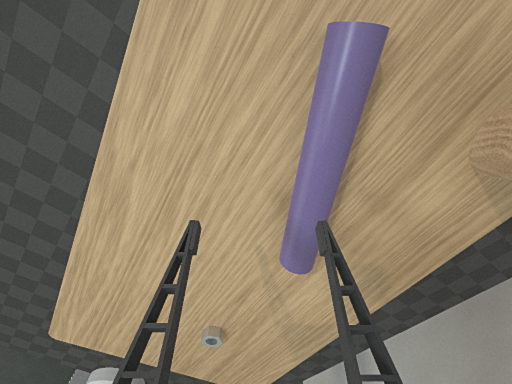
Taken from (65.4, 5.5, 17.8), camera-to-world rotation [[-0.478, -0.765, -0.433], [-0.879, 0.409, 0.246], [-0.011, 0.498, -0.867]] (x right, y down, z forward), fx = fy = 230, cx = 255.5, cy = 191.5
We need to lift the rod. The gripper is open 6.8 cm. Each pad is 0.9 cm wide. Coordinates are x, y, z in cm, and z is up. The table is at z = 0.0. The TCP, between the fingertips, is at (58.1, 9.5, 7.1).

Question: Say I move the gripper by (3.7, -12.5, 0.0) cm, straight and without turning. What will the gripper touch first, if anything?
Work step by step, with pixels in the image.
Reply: Path of the gripper's tip: (258, 224) to (500, 34)
Height above the table: 7.1 cm to 7.1 cm
Nothing is in the way.
Answer: Nothing
